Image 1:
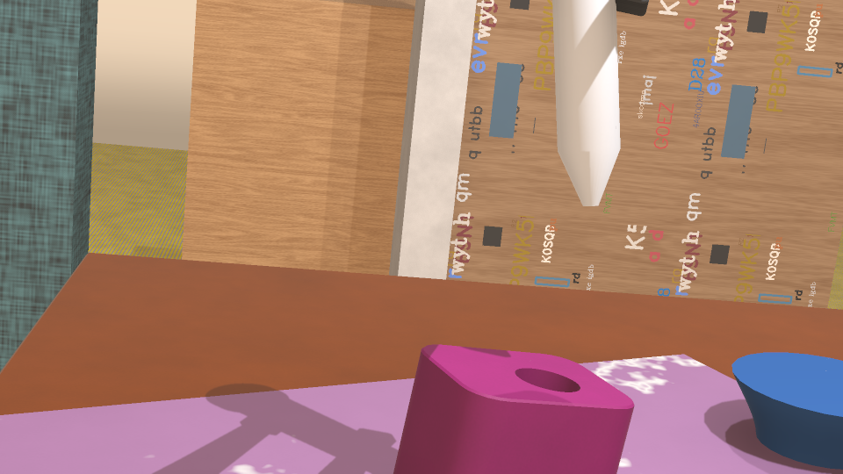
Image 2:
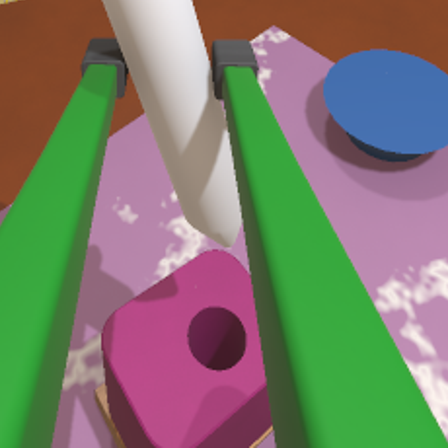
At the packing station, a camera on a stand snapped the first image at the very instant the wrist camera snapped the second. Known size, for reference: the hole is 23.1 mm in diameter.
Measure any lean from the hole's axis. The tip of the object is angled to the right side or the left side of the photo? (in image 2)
It is angled to the right side.
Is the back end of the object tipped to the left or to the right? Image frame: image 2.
left
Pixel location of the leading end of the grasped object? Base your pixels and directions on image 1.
(590, 205)
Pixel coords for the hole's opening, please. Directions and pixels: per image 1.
(547, 379)
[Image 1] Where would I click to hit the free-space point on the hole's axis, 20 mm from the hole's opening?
(561, 324)
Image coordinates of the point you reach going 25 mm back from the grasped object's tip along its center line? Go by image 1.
(588, 131)
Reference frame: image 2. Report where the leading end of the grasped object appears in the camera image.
(227, 240)
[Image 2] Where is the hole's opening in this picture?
(217, 337)
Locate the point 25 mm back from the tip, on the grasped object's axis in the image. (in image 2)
(210, 190)
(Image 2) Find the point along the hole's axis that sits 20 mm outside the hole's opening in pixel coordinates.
(220, 310)
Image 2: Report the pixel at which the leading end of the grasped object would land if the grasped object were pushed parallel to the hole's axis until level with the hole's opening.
(216, 334)
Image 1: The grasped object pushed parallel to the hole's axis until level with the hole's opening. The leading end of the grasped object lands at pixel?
(547, 379)
